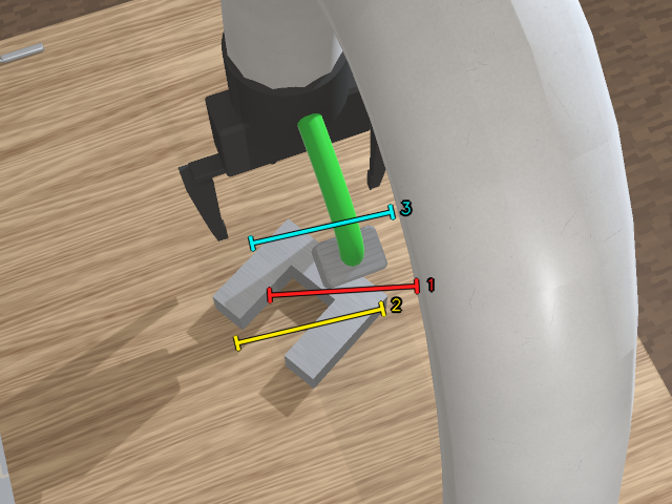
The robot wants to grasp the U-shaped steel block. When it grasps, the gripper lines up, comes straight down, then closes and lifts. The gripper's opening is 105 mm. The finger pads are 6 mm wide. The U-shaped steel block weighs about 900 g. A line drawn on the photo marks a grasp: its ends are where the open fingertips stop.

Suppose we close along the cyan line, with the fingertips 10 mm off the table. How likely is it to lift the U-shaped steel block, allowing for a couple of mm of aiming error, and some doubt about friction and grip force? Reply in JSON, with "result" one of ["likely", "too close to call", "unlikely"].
{"result": "unlikely"}
